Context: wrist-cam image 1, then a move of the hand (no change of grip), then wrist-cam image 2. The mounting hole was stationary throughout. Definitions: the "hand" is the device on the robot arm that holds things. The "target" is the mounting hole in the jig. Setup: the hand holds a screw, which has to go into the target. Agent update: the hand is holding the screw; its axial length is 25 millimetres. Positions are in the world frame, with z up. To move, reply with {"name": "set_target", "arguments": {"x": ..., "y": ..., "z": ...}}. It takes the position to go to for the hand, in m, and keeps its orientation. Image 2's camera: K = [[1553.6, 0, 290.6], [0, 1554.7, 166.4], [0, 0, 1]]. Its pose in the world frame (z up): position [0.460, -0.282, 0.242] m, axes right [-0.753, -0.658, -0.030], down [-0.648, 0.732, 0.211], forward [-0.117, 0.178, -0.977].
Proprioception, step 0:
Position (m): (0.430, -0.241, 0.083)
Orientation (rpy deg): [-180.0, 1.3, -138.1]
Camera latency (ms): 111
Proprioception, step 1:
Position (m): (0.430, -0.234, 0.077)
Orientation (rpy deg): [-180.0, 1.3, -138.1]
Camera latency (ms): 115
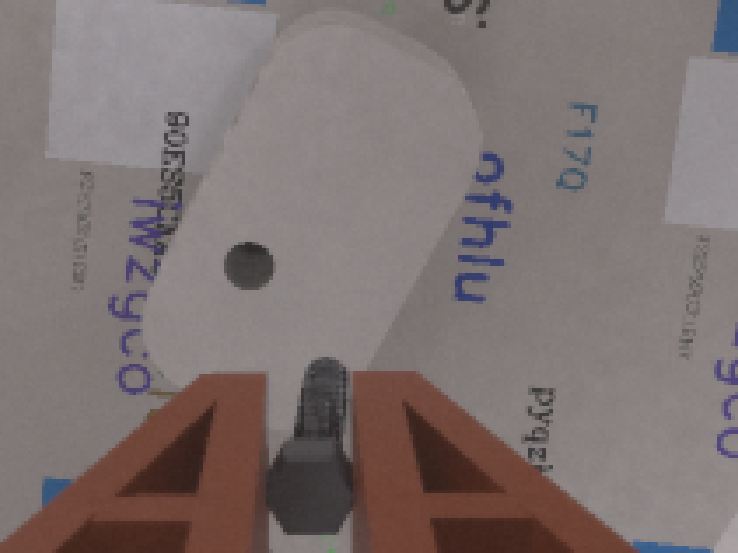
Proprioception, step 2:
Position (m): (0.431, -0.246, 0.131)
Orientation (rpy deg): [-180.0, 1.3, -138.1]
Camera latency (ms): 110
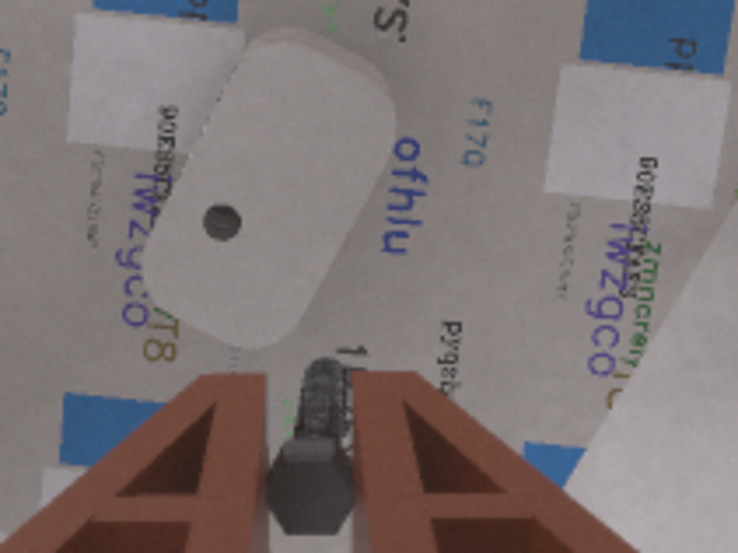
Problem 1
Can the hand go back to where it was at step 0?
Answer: {"name": "set_target", "arguments": {"x": 0.430, "y": -0.241, "z": 0.083}}

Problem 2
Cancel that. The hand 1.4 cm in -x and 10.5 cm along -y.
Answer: {"name": "set_target", "arguments": {"x": 0.417, "y": -0.351, "z": 0.131}}
